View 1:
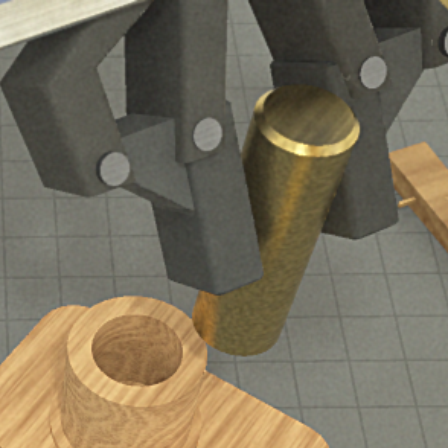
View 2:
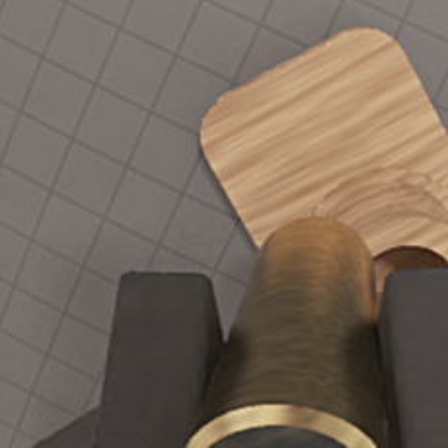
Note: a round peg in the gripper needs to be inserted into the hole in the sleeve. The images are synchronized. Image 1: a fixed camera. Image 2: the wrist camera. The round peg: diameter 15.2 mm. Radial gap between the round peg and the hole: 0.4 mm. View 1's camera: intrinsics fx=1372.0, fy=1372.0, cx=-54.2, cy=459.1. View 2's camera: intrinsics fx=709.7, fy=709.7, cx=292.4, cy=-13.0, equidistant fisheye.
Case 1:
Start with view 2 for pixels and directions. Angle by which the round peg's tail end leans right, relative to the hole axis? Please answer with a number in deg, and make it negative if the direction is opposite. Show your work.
Tip at (315, 268)
30 mm back along its center line: (298, 387)
If it were straight, that would be at (324, 386)
The difference has a component of 25.5 px left
At about 11.09 px/mm, that's 25.5 / 11.09 = 2.3 mm
Its tail end leans asin(2.3 / 30) = 4° that way, so its tip points right
Final answer: -4
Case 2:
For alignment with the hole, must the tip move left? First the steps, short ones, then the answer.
Tip at (315, 268), hole at (405, 295)
Gap along the axis ≈ 8.8 mm
Pushed straight in, it lands at (313, 246)
Its miss has a component of 77.6 px left
Scale that way ≈ 7.02 px/mm
Offset = 77.6 / 7.02 = 11.1 mm
Final answer: no
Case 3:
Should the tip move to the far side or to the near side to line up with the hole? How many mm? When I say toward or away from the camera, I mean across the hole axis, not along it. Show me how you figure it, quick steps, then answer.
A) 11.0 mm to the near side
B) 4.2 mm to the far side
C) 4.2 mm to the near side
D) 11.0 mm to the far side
View 2: tip at (315, 268), hole at (405, 295)
View 1: tip at (235, 325), hole at (137, 349)
Let g be the gap along the axis, d the offset away from view 2's camera, and s the offset to the right in view 2
s ≈ -11.1 mm
In view 2 it looks -7.4 mm out along the axis: 0.43 g + 0.9 d + 0.11 s = -7.4
In view 1 it looks 6.6 mm out along the axis: 0.62 g + 0.5 d - 0.61 s = 6.6
Solving: g = 8.6 mm, d = -11.0 mm
Final answer: D
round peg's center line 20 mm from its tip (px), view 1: (264, 242)
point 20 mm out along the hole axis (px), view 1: (149, 274)
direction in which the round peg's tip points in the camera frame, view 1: [-0.06, 0.58, 0.81]
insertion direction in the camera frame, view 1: [0.01, 0.55, 0.84]
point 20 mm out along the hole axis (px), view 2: (429, 360)
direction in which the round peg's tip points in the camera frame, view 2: [0.08, 0.01, 1.00]
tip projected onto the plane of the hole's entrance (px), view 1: (226, 357)
